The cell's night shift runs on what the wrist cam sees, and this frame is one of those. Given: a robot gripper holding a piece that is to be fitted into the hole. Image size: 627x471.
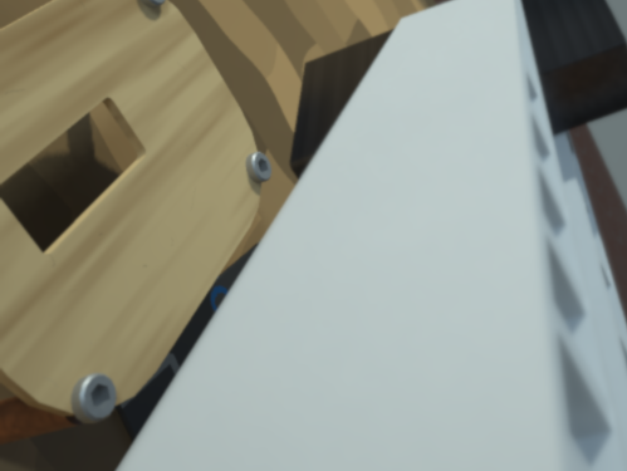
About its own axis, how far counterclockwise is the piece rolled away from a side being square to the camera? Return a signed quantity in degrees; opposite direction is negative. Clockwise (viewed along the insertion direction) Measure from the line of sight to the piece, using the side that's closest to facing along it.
+32
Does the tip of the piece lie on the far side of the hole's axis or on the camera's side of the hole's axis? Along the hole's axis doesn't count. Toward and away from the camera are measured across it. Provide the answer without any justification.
far side
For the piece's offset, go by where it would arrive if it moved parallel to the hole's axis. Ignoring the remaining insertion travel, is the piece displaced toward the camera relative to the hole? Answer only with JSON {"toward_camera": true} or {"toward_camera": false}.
{"toward_camera": false}
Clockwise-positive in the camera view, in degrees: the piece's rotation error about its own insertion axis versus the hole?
-12°
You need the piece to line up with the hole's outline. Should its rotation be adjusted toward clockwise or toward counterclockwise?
It should be adjusted toward clockwise.
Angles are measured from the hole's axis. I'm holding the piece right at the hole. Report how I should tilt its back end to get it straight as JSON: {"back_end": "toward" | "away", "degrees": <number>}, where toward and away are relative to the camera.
{"back_end": "toward", "degrees": 10}
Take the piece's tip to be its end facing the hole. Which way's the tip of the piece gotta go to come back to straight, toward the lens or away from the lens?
Away
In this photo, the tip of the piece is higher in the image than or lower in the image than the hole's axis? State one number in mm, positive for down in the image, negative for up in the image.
+5.7
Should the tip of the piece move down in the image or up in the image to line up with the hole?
up
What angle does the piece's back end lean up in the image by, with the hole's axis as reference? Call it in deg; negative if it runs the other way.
+1
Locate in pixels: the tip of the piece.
(315, 135)
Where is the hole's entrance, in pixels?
(80, 169)
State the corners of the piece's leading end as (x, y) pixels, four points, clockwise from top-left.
(305, 60), (335, 110), (325, 220), (288, 165)
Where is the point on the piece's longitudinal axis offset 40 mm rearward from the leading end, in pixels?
(611, 24)
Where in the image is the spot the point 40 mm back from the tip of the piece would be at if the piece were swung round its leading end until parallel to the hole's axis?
(613, 33)
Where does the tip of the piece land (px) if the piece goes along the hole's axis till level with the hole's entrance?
(143, 193)
